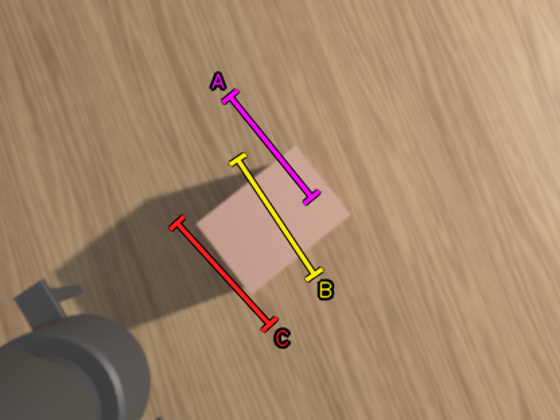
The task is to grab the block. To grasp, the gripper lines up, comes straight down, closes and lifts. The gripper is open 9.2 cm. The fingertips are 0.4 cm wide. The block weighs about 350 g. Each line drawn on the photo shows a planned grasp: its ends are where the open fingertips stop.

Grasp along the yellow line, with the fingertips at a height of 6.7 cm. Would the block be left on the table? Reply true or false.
false
